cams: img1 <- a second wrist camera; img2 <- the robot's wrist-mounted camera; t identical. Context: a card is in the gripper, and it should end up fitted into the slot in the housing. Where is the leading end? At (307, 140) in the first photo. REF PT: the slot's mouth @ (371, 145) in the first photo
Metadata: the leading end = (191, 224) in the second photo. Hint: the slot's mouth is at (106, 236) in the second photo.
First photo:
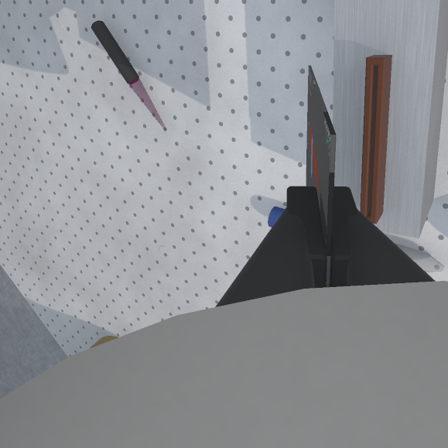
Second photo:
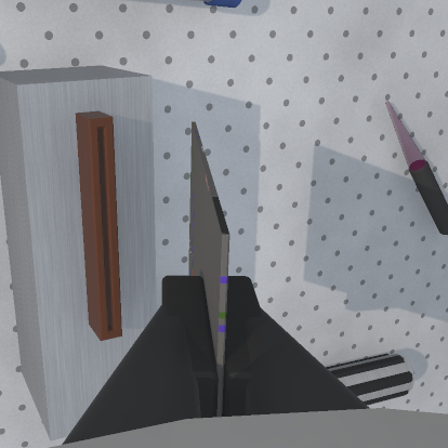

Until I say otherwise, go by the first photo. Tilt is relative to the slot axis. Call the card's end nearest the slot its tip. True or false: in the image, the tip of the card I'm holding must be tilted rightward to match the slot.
True
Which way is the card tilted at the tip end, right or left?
Left
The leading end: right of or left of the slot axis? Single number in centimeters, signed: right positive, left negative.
-2.26
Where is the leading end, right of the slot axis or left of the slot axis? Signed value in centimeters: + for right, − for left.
-2.26
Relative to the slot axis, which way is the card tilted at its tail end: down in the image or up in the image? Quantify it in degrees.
0°
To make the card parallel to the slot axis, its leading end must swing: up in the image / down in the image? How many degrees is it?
0°
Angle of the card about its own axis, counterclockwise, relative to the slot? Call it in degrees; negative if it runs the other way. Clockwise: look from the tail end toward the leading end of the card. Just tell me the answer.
-1
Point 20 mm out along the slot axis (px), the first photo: (354, 162)
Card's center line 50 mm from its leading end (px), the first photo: (315, 197)
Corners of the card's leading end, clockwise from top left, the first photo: (308, 69), (310, 69), (307, 204), (305, 204)
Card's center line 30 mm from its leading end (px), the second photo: (196, 268)
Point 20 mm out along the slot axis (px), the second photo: (136, 263)
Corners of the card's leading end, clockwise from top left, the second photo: (191, 127), (195, 127), (191, 313), (187, 313)
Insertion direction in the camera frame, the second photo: [-0.39, -0.31, 0.87]
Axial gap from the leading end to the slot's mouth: 0.23 cm
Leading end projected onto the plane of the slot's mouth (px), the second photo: (187, 222)
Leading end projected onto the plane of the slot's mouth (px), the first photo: (310, 139)
